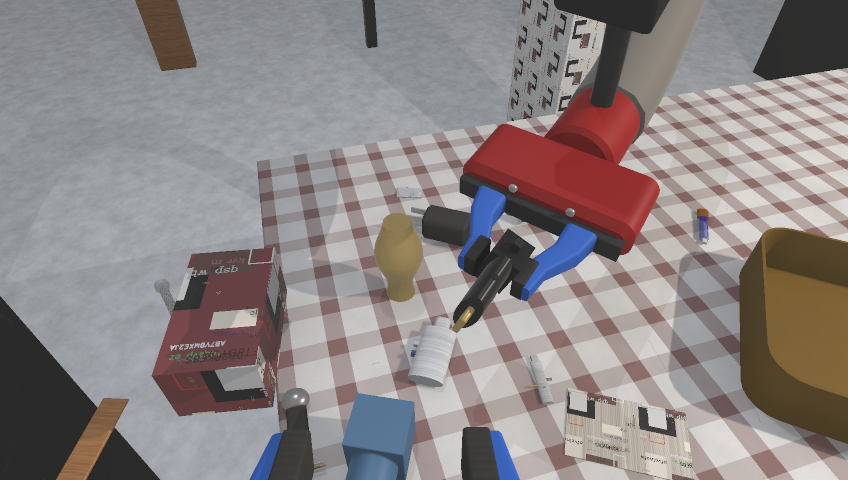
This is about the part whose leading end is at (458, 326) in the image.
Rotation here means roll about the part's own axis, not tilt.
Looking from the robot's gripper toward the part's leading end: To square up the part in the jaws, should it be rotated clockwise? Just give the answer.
yes
